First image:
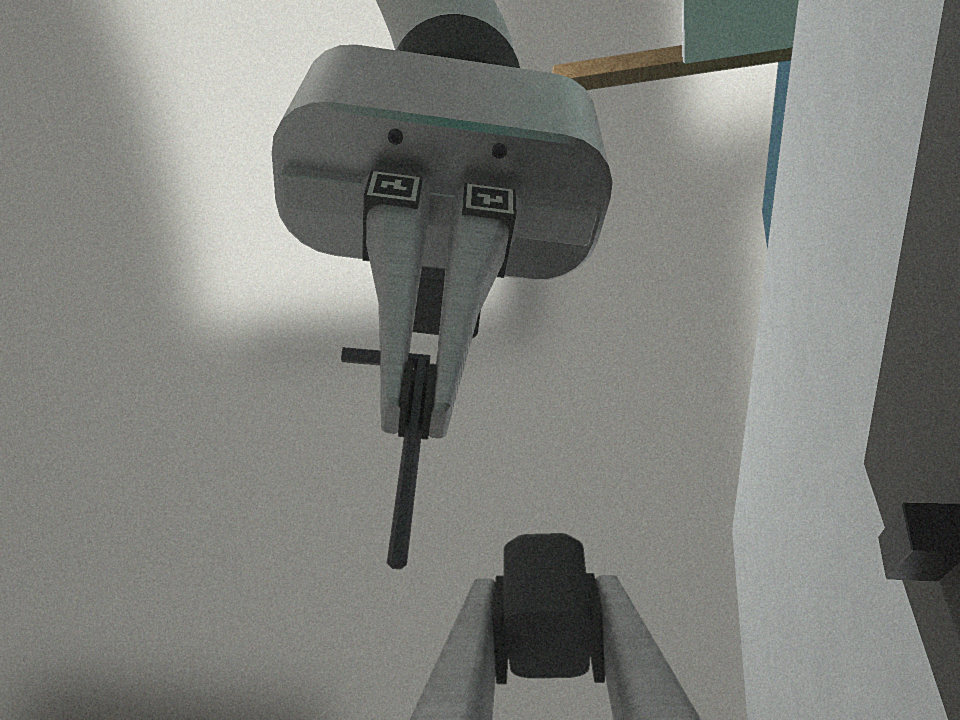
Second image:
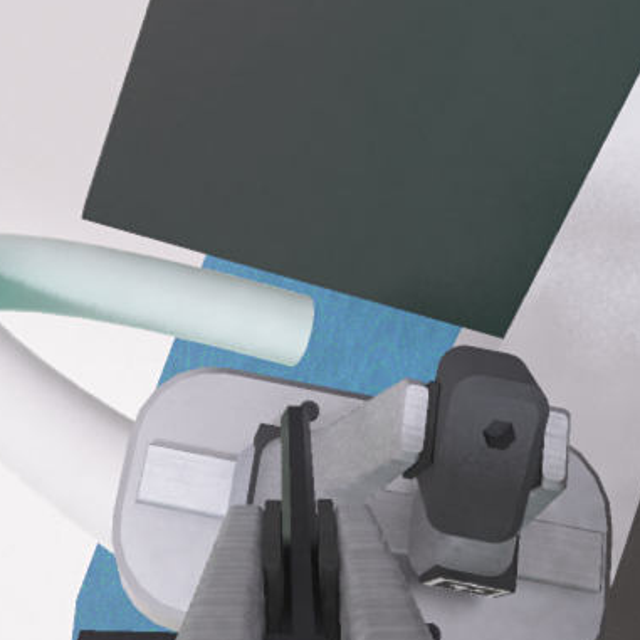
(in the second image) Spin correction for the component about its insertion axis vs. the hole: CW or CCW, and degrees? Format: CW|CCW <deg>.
CW 11
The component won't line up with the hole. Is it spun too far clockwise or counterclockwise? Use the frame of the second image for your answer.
It's spun 11° too far counterclockwise.
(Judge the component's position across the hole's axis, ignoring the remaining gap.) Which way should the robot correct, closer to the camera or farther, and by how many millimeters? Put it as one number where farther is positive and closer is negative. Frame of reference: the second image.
+11.0 mm
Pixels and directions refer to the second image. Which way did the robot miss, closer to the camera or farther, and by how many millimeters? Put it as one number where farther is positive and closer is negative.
-11.0 mm
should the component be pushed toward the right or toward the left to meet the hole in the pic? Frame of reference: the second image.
toward the right
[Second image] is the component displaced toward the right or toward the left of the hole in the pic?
toward the left
